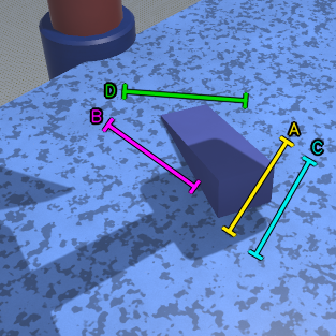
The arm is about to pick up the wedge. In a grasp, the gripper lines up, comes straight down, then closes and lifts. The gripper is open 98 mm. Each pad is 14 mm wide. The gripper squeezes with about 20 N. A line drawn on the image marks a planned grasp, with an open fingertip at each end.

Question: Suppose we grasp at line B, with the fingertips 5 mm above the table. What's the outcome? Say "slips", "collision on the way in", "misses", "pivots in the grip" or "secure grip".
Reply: collision on the way in
